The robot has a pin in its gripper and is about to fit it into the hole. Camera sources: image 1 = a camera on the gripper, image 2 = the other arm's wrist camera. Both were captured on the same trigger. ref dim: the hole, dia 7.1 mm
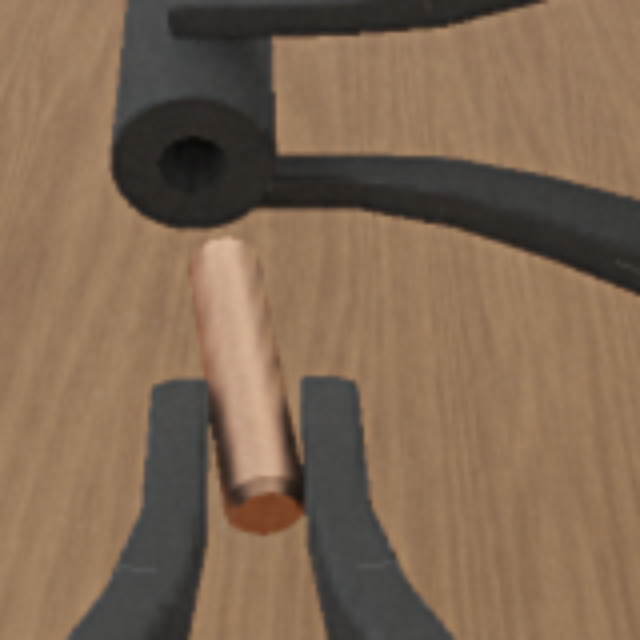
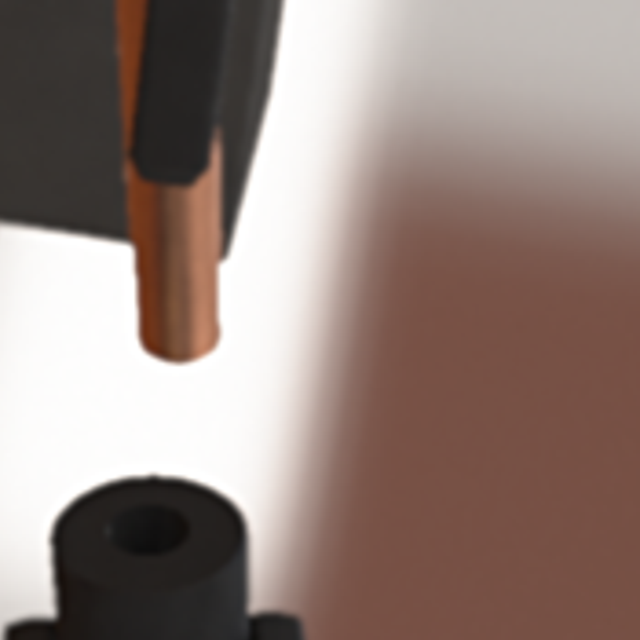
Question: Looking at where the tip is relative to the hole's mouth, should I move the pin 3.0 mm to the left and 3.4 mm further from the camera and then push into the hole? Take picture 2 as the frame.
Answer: Not yet. Swing the pin's back end 6° further from the camera, pivoting on its tip. Then make that move, and slide it straight in.
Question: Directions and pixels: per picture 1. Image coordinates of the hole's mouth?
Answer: [193, 165]
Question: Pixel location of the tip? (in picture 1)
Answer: [223, 261]
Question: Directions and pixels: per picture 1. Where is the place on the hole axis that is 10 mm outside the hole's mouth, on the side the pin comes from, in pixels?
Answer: [191, 223]
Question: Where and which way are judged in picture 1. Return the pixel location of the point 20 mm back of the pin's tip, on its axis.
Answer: [248, 407]
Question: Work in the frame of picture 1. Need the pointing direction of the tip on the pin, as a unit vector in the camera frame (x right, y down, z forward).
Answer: [-0.10, -0.42, 0.90]
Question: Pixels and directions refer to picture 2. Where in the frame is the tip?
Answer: [179, 347]
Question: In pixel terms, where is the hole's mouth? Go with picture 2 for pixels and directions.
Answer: [148, 529]
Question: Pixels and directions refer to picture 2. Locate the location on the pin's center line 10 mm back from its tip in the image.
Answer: [175, 239]
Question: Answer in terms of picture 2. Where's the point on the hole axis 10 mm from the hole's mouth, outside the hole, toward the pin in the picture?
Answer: [144, 434]
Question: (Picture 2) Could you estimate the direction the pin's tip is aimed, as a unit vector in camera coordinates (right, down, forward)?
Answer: [0.05, 0.84, 0.53]
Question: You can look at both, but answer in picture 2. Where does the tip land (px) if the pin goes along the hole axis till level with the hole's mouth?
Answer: [185, 554]
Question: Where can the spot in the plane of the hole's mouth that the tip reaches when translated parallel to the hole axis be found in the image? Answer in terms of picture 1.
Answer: [224, 138]
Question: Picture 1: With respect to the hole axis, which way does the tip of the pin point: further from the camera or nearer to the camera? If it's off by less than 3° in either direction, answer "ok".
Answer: ok
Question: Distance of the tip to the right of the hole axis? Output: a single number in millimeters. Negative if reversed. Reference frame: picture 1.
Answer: 3.0
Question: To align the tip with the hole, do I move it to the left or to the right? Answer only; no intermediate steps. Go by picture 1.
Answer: Left
